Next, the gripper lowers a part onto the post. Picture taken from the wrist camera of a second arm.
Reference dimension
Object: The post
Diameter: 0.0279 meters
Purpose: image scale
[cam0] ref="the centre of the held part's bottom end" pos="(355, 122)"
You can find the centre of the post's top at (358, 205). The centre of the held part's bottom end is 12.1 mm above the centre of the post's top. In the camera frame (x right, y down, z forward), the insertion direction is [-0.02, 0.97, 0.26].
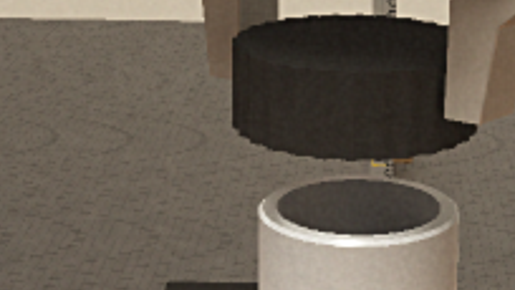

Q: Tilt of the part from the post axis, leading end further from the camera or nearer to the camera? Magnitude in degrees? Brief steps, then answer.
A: Leading end at (355, 122)
10 mm back along its center line: (356, 51)
If it were straight, that would be at (356, 51)
The difference has a component of 0.1 px nearer to the camera
At about 1.75 px/mm, that's 0.1 / 1.75 = 0.1 mm
Its top leans asin(0.1 / 10) = 1° that way, so its leading end points further from the camera
Answer: 1° further
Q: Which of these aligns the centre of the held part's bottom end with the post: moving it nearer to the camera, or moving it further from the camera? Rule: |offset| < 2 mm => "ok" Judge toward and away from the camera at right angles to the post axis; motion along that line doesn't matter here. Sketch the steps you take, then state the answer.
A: Leading end at (355, 122), post at (358, 205)
Gap along the axis ≈ 12.1 mm
Pushed straight on, it lands at (354, 206)
Its miss has a component of 0.3 px nearer to the camera
Scale that way ≈ 2.45 px/mm
Offset = 0.3 / 2.45 = 0.1 mm
Answer: ok
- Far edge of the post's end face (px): (359, 175)
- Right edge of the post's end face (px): (454, 206)
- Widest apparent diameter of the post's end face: 192 px
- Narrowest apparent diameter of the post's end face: 66 px
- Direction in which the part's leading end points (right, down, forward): [-0.02, 0.97, 0.26]
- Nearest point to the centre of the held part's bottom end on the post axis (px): (359, 122)
